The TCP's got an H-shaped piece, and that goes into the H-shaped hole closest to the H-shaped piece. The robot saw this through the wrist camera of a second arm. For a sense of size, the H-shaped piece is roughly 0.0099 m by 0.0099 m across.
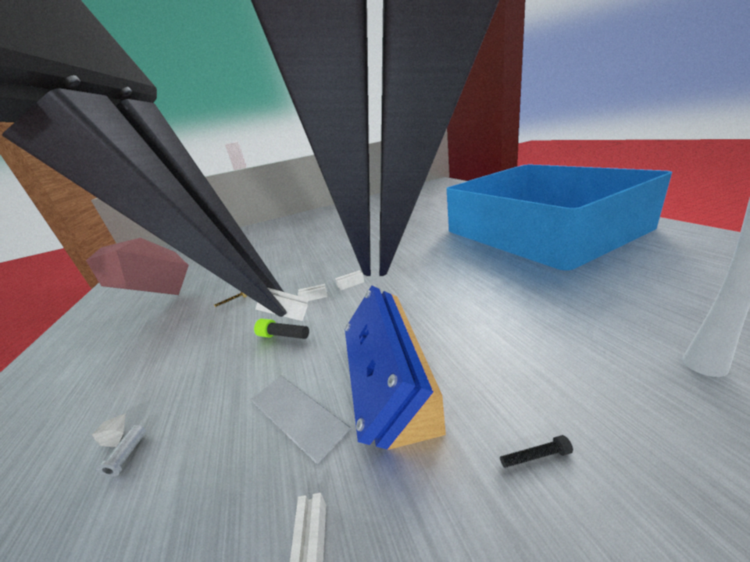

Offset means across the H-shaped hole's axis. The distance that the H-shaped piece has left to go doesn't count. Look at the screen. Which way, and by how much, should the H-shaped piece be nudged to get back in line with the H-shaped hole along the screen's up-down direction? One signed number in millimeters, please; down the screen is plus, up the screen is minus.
+1.2 mm
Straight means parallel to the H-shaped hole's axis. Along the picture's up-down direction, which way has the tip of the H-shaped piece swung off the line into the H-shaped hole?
Upward
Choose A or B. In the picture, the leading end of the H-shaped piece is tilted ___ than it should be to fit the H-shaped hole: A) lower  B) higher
B
